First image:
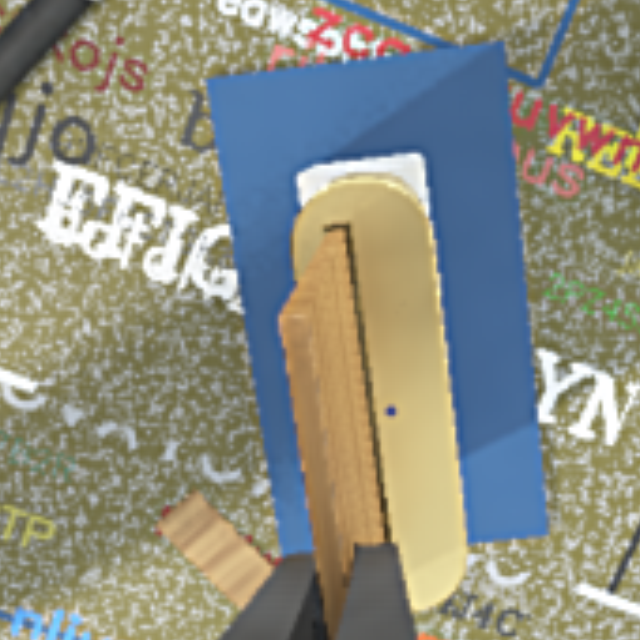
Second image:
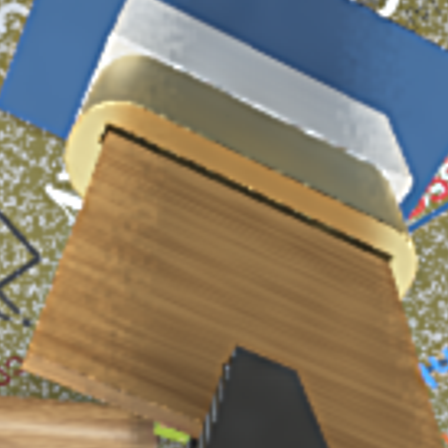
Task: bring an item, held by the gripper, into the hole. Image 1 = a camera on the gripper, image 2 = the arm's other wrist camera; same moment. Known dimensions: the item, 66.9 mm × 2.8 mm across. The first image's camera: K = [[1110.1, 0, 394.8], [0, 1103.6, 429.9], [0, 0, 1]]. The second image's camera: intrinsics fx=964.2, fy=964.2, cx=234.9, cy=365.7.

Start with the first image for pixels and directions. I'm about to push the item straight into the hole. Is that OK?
Yes. It's lined up and straight, so slide it straight in.
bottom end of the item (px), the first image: (360, 417)
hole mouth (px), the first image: (361, 414)
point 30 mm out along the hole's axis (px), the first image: (355, 463)
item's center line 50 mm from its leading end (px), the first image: (351, 511)
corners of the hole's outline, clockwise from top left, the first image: (323, 226), (349, 223), (396, 586), (373, 588)
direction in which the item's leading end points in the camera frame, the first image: [-0.01, -0.27, 0.96]
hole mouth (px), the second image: (251, 201)
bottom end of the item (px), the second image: (251, 205)
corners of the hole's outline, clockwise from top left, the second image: (107, 122), (393, 257), (383, 273), (98, 141)
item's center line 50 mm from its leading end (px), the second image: (253, 320)
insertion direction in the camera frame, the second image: [0.00, -0.53, 0.85]
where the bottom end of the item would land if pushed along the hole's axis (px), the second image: (251, 201)
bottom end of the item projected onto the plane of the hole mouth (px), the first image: (360, 414)
